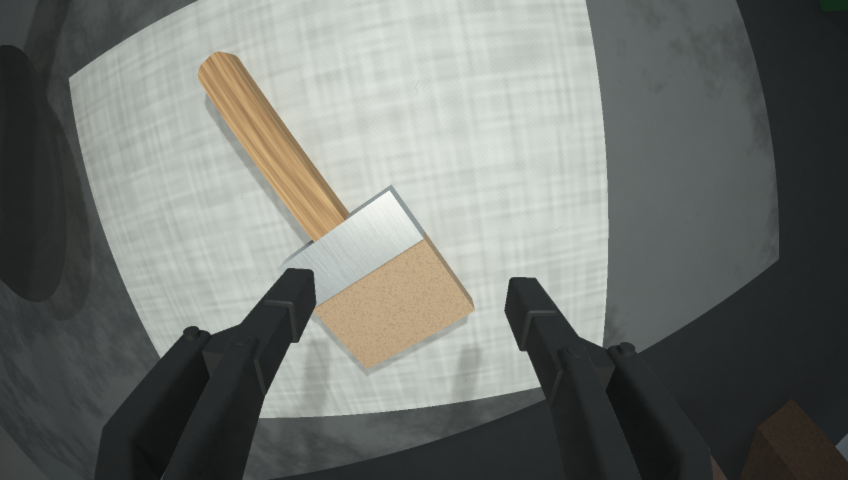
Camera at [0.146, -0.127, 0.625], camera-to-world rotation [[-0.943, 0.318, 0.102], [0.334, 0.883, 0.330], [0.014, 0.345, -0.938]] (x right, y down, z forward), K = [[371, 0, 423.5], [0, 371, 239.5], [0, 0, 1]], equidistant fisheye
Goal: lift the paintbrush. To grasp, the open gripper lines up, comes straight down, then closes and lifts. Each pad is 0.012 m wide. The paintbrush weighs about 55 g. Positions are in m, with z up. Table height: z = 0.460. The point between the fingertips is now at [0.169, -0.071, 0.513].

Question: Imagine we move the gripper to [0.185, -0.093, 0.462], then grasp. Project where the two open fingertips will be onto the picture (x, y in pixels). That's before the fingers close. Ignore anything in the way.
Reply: [293, 207] and [436, 212]

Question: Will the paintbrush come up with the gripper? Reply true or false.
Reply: false

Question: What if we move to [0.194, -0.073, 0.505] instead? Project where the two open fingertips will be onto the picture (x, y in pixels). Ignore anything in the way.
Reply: [264, 290] and [437, 300]

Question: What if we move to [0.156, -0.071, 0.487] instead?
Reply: [359, 248] and [522, 254]
